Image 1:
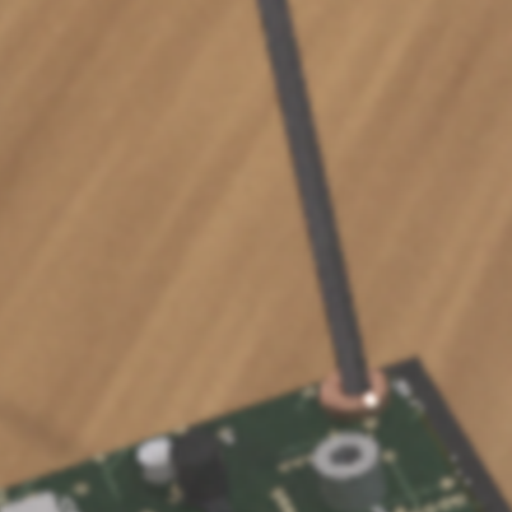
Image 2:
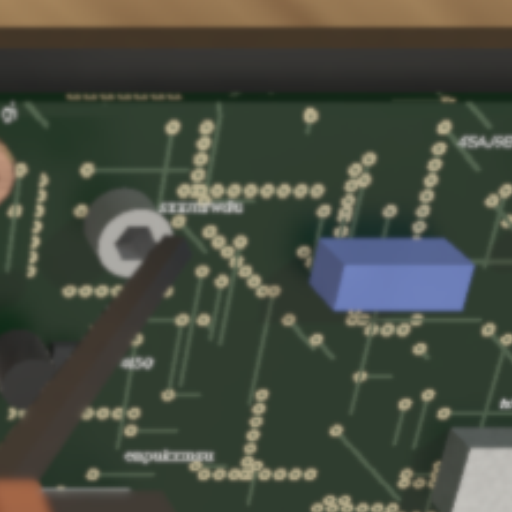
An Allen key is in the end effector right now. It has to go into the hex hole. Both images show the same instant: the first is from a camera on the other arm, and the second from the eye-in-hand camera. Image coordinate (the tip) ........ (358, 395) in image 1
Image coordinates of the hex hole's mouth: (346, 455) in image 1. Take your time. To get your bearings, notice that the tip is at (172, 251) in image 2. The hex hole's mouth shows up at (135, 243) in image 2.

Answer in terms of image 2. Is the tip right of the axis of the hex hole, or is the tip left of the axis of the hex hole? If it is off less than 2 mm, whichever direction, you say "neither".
neither
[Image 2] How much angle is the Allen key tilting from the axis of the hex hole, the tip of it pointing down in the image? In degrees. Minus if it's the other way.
+6
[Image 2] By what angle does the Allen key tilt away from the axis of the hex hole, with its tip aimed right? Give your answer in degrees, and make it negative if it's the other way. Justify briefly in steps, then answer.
Tip at (172, 251)
30 mm back along its center line: (80, 377)
If it were straight, that would be at (325, 451)
The difference has a component of 233.7 px left
At about 16.32 px/mm, that's 233.7 / 16.32 = 14.3 mm
Its rear end leans asin(14.3 / 30) = 28° that way, so its tip points right
Answer: +28
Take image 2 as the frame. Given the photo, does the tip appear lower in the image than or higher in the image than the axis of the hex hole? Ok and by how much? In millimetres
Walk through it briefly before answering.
Tip at (172, 251), hex hole at (135, 243)
Gap along the axis ≈ 6.8 mm
Pushed straight in, it lands at (146, 217)
Its miss has a component of 26.8 px up in the image
Scale that way ≈ 11.52 px/mm
Offset = 26.8 / 11.52 = 2.3 mm
Answer: 2.3 mm higher
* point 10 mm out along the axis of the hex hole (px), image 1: (326, 373)
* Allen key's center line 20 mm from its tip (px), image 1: (311, 179)
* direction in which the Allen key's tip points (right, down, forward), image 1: [0.16, 0.94, 0.31]
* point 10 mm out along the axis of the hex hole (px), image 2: (173, 296)
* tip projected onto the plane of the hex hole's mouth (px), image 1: (371, 450)
